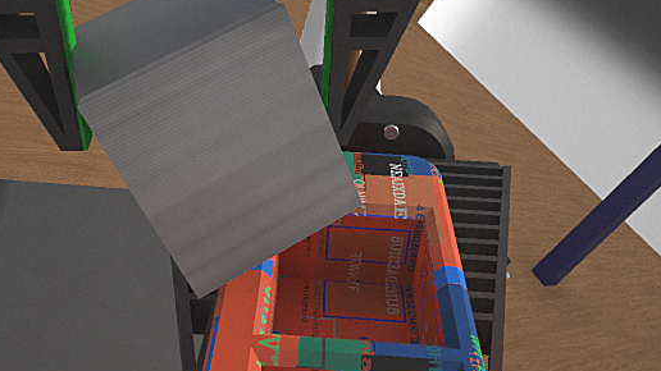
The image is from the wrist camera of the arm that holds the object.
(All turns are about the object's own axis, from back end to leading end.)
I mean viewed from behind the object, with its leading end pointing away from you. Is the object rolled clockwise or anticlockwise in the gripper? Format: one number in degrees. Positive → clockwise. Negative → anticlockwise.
-18
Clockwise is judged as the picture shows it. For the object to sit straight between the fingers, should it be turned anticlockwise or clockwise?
clockwise
